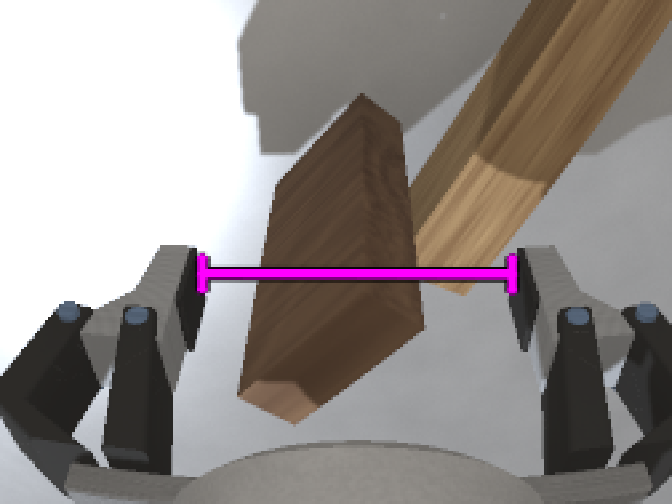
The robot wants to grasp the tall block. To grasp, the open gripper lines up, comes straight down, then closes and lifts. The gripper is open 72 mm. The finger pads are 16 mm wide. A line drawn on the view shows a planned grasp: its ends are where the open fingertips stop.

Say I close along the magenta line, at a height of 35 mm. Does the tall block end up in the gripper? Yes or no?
Yes
